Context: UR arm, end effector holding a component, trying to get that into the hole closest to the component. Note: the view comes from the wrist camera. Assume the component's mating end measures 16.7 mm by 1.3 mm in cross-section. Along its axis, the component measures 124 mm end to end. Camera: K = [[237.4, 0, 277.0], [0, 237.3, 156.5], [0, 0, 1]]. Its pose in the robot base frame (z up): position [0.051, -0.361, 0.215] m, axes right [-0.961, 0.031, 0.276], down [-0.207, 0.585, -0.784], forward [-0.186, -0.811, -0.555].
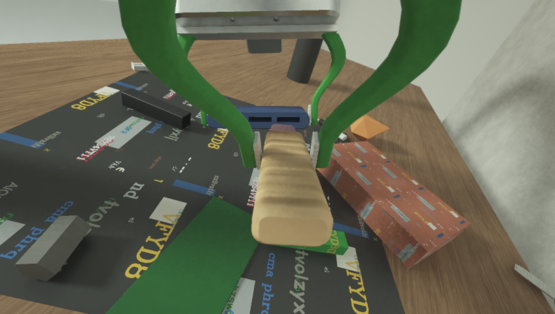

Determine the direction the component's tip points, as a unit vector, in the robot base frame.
[-0.10, -0.97, -0.24]
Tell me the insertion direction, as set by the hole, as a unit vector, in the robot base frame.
[-0.15, -0.94, -0.30]
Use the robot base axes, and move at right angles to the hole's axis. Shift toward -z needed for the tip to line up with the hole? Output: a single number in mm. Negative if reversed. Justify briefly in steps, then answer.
Move to the right ≈ 4.6 mm, along [-0.96, 0.06, 0.29]
Move toward the bottom of the picture ≈ 0.0 mm, along [-0.25, 0.33, -0.91]
z: 4.6 × 0.29 + 0.0 × -0.91 = 1.3 mm
Final answer: -1.3
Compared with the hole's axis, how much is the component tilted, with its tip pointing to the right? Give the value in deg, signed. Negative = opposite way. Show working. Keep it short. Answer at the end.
Tip at (282,124)
50 mm back along its center line: (284,145)
If it were straight, that would be at (281,139)
The difference has a component of 3.2 px to the right
At about 1.82 px/mm, that's 3.2 / 1.82 = 1.8 mm
Its rear end leans asin(1.8 / 50) = 2° that way, so its tip points to the left
Final answer: -2
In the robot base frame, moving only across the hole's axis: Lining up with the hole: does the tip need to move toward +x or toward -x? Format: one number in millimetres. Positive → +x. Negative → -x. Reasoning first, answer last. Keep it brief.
Move to the right ≈ 4.6 mm, along [-0.96, 0.06, 0.29]
Move toward the bottom of the picture ≈ 0.0 mm, along [-0.25, 0.33, -0.91]
x: 4.6 × -0.96 + 0.0 × -0.25 = -4.4 mm
Final answer: -4.4
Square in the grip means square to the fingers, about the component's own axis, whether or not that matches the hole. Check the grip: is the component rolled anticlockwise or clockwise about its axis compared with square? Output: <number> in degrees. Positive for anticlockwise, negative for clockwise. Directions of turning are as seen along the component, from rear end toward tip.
-5
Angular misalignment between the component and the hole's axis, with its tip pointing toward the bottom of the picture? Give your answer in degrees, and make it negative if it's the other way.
-4
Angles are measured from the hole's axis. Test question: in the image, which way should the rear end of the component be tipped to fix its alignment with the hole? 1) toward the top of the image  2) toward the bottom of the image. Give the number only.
1
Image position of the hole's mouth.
(288,119)
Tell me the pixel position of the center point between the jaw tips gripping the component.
(286,163)
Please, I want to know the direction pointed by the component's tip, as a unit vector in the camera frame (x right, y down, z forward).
[0.00, -0.35, 0.93]
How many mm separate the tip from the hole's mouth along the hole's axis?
Unclear when looking along the axis: about 11 to 32 mm. A look from the side would help.
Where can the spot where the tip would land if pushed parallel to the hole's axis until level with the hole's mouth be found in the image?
(283,119)
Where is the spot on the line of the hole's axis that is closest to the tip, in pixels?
(288,124)
